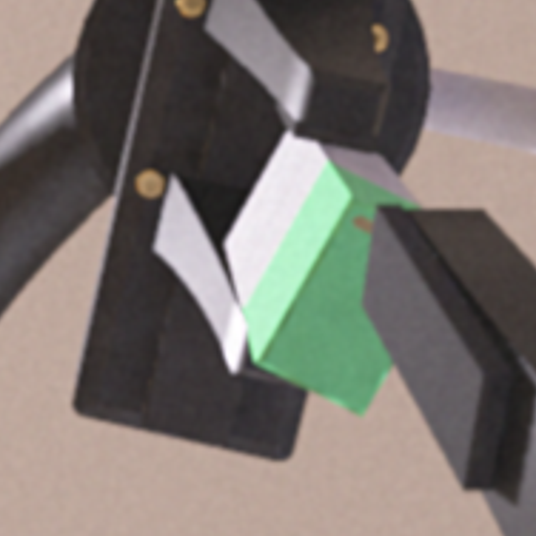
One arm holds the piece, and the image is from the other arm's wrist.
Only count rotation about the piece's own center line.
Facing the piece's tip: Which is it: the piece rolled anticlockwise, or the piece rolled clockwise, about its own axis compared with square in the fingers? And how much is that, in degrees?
clockwise, 15 degrees
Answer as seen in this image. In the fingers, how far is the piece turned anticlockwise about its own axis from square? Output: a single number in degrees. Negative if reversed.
-15
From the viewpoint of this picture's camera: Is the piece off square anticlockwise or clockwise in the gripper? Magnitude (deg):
clockwise, 15 degrees
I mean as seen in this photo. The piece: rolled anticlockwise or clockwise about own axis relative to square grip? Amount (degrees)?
clockwise, 15 degrees
